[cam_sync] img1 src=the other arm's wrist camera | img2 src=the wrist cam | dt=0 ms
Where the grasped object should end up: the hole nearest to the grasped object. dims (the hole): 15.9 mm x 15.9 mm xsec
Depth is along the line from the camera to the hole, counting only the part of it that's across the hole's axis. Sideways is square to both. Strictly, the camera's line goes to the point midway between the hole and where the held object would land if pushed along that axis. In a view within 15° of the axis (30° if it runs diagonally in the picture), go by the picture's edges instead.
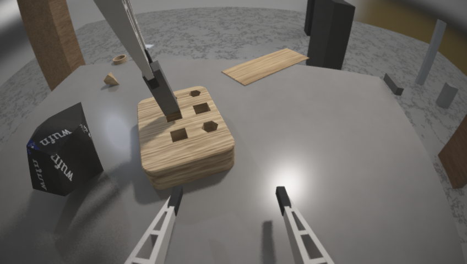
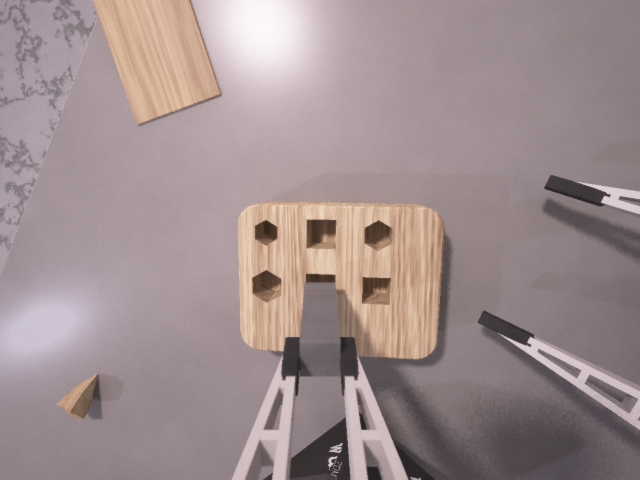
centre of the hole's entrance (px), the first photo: [173, 115]
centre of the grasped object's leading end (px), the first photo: [171, 107]
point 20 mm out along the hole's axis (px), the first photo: [169, 99]
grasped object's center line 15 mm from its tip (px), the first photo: [165, 97]
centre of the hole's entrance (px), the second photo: [320, 288]
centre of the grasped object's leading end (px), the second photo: [319, 295]
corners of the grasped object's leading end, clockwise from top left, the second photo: [304, 282], [335, 282], [335, 309], [304, 309]
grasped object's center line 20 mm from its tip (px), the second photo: [319, 317]
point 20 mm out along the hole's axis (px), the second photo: [316, 300]
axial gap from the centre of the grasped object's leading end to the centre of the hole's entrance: 10.8 mm
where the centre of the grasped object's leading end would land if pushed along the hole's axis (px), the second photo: [322, 289]
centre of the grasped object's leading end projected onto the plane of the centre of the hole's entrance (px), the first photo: [173, 116]
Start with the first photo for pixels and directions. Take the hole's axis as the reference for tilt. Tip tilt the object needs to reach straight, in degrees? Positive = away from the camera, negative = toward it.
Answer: -6°
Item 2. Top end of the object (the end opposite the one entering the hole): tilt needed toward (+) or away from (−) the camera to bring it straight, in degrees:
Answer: -6°
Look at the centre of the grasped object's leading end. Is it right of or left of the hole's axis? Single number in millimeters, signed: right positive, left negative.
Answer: -0.5
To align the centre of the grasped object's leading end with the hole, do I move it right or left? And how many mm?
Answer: 0.5 mm right
